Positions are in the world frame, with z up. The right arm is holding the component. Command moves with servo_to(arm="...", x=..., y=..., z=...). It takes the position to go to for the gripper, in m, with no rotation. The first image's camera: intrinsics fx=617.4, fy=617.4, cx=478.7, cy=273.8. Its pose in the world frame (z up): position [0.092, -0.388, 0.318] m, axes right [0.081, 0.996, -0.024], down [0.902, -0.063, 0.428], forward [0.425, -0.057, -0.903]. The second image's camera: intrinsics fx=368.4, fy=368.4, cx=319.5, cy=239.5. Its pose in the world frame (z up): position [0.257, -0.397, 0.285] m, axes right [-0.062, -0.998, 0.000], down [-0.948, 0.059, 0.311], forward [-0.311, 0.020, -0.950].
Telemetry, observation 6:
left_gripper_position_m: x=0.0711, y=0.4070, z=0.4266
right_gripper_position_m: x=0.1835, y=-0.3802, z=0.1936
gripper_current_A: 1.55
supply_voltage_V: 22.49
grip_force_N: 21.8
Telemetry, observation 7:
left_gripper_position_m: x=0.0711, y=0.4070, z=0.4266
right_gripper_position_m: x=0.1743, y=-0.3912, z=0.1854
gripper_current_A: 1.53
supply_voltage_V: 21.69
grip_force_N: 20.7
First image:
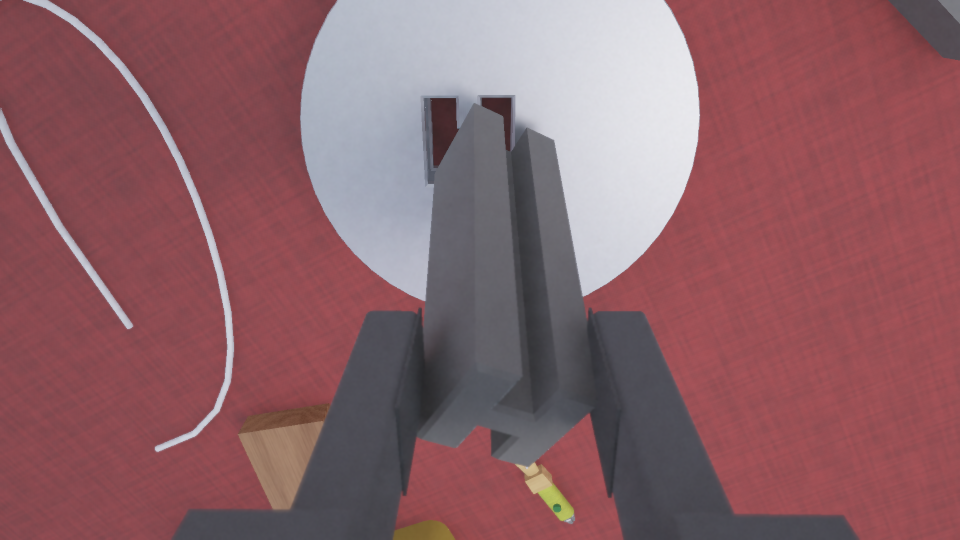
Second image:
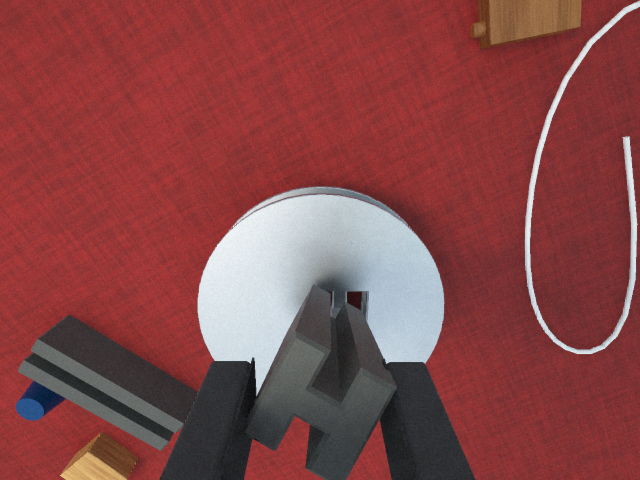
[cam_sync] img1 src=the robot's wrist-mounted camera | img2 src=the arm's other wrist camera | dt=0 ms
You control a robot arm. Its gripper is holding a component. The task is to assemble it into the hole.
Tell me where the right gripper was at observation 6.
x=0.1835, y=-0.3802, z=0.1936

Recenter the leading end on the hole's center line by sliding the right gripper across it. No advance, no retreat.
servo_to(arm="right", x=0.1714, y=-0.4001, z=0.1854)

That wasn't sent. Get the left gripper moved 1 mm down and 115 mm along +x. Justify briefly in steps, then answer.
Now at x=0.0711, y=0.4070, z=0.4266
Move by x=0.1150, y=0.0000, z=-0.0010
x: 0.0711 + 0.1150 = 0.1861
y: 0.4070 + 0.0000 = 0.4070
z: 0.4266 - 0.0010 = 0.4256
=> servo_to(arm="left", x=0.1861, y=0.4070, z=0.4256)
